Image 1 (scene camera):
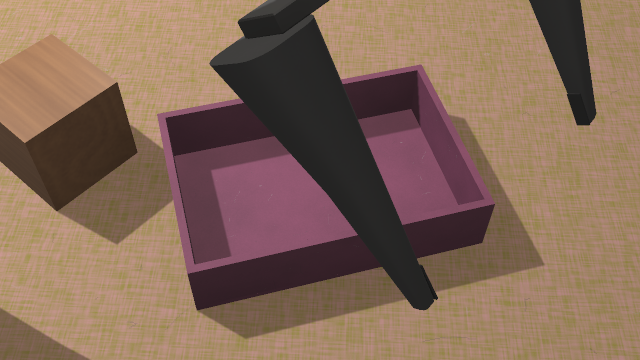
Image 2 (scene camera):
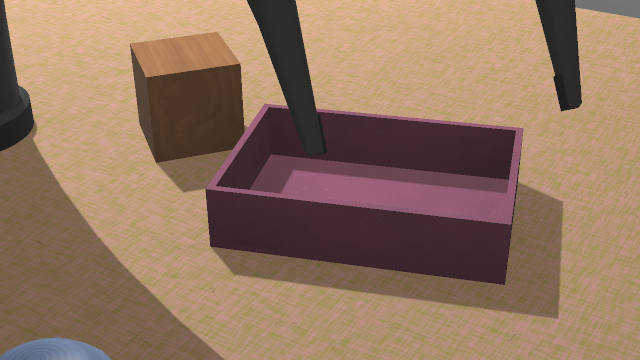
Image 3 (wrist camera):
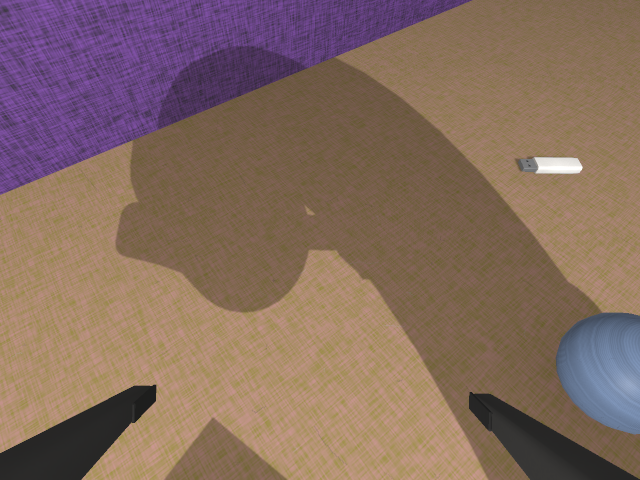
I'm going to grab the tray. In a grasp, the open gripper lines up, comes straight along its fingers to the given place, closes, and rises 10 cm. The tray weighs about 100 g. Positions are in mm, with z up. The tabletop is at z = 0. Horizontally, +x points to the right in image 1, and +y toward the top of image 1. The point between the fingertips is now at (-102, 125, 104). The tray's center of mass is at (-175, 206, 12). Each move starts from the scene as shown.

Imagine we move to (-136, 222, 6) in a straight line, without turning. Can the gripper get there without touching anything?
No

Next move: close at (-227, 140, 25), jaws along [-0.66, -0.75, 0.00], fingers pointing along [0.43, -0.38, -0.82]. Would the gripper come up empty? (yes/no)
no

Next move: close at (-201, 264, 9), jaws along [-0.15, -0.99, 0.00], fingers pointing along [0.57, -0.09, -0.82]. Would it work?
Yes.

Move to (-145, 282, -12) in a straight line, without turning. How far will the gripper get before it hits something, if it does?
About 173 mm

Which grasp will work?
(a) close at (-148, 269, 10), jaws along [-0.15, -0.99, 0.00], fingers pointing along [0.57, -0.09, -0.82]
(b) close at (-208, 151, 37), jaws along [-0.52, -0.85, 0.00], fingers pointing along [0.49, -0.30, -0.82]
(a)

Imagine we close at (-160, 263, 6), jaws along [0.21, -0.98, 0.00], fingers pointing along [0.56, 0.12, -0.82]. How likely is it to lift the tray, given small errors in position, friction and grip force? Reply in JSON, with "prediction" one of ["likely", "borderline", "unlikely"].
{"prediction": "likely"}

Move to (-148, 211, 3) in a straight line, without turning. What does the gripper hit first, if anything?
The tray

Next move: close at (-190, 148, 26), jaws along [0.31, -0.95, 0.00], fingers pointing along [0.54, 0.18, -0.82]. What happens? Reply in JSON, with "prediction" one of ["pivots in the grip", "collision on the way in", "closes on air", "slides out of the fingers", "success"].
{"prediction": "success"}
